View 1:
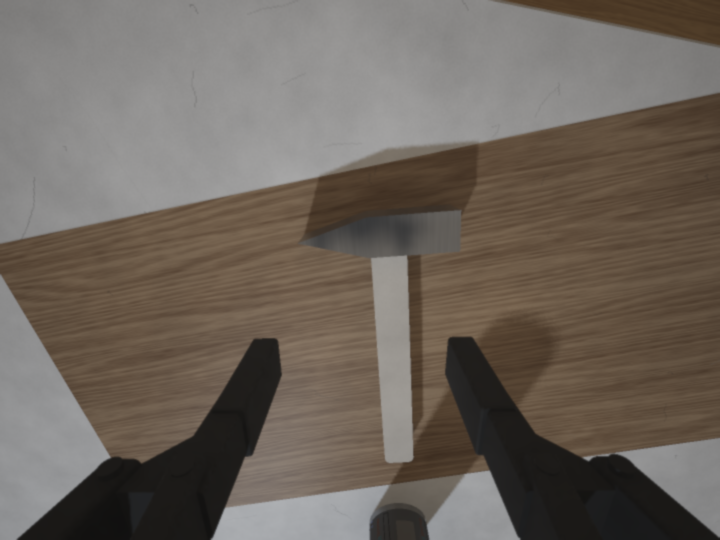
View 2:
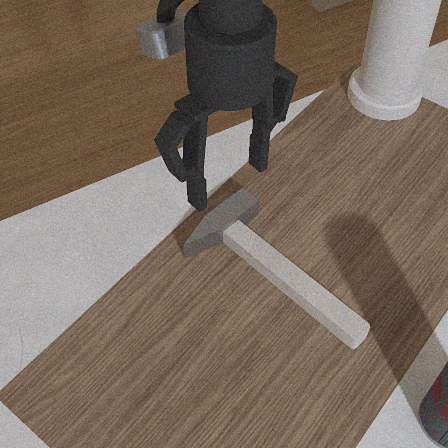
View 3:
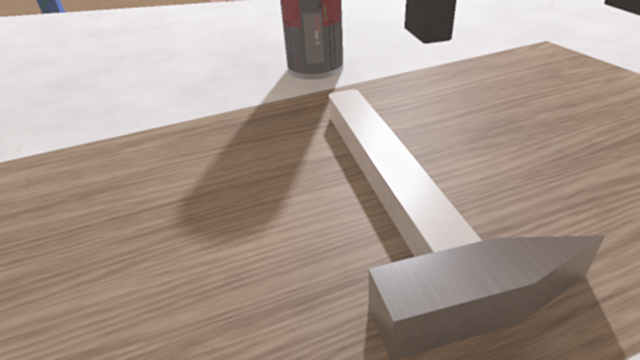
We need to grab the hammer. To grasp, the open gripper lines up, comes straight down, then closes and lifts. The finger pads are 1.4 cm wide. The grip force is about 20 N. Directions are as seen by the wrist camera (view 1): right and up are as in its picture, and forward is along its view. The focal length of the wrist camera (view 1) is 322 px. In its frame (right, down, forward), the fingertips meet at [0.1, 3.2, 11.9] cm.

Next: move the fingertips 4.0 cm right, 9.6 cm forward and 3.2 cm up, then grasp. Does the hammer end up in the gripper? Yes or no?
No
